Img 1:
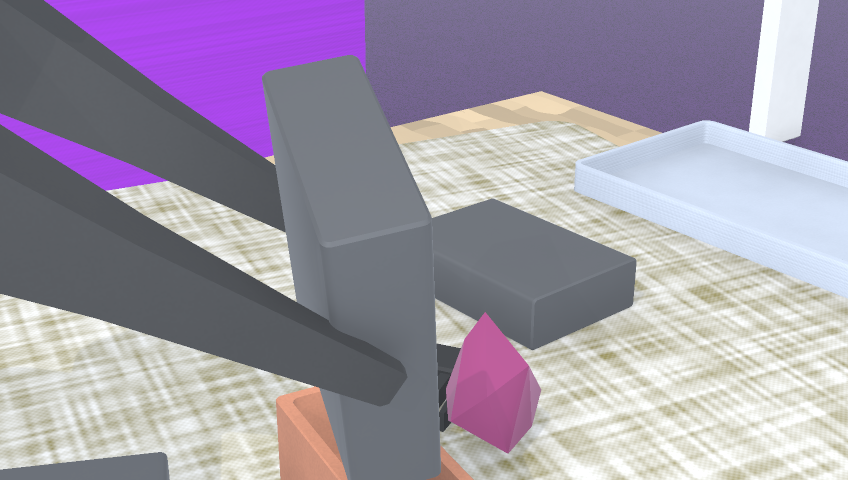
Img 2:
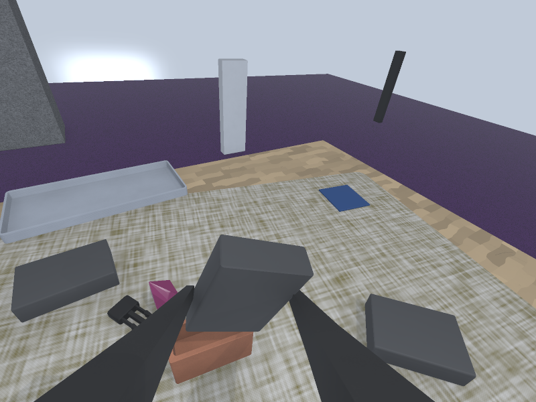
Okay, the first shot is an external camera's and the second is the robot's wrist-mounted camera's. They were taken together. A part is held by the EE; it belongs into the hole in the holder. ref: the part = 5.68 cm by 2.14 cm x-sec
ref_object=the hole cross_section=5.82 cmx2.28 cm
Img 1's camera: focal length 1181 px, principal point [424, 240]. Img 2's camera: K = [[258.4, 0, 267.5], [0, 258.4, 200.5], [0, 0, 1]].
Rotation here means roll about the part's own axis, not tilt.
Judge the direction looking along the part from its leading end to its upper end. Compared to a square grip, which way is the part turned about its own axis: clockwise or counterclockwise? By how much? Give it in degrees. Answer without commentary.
7° clockwise
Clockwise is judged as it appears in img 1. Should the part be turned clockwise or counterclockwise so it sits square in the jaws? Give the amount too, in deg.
7° clockwise
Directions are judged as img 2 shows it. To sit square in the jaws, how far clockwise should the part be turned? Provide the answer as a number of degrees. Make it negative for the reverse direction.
+7
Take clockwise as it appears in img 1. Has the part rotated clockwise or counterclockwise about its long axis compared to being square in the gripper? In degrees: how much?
7° counterclockwise
